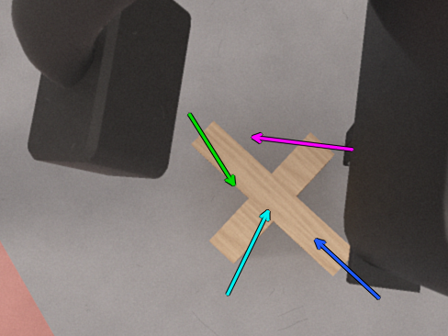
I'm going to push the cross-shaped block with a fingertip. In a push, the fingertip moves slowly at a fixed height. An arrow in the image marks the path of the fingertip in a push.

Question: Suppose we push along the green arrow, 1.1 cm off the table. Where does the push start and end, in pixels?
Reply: From (189, 114) to (233, 184)

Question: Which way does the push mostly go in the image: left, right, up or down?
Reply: down

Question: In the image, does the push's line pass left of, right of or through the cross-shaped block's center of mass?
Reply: Left of it

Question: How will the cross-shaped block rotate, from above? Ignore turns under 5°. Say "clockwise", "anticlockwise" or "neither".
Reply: anticlockwise
